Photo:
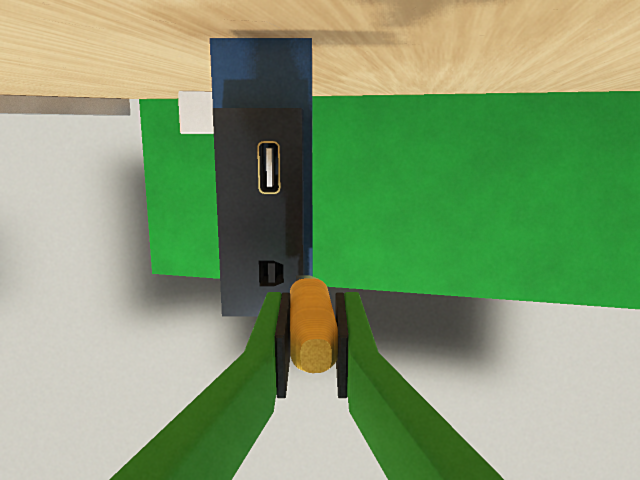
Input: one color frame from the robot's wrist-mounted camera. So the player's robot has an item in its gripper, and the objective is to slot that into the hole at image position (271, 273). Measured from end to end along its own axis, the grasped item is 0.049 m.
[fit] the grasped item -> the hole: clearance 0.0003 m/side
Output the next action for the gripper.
Tilt the item's rear end 3° to the left, pivoting on its leading end. Move the item 12 mm to the left and 1 mm toward the viewer. Then slide it straight in.
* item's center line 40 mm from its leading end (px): [313, 338]
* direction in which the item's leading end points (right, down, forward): [-0.06, -0.21, 0.98]
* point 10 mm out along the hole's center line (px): [268, 282]
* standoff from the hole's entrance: 5 mm
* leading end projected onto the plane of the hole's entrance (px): [307, 282]
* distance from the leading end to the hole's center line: 12 mm
